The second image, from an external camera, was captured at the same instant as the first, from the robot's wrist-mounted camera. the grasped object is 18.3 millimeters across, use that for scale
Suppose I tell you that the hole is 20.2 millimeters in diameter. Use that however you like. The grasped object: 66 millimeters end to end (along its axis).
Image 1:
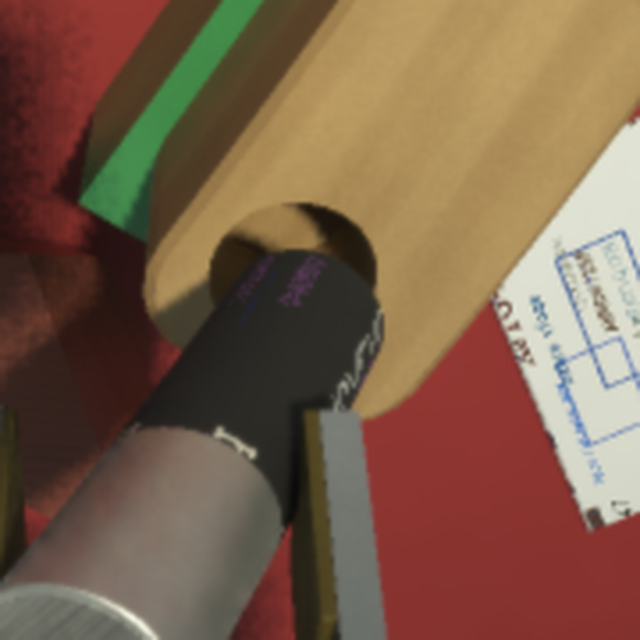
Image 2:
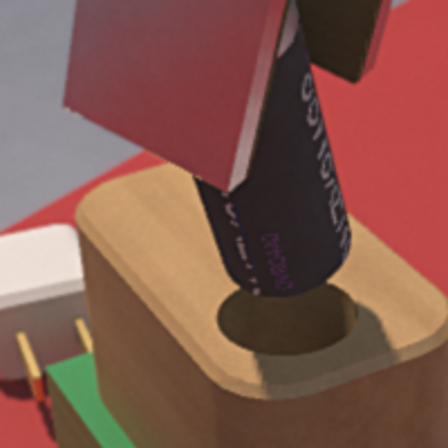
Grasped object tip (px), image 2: (287, 247)
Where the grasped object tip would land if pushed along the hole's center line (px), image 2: (289, 311)
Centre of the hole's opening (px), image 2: (287, 314)
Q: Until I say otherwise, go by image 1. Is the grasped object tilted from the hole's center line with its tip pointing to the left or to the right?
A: Right
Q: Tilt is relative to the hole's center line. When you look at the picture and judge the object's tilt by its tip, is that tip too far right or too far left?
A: The tip is too far right.
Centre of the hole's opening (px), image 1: (293, 277)
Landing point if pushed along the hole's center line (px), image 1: (300, 277)
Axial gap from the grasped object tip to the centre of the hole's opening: 10.6 mm
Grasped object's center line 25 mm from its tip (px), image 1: (236, 430)
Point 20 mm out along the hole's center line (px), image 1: (303, 360)
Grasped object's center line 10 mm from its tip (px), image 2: (272, 198)
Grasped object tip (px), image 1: (306, 319)
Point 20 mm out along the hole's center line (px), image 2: (281, 190)
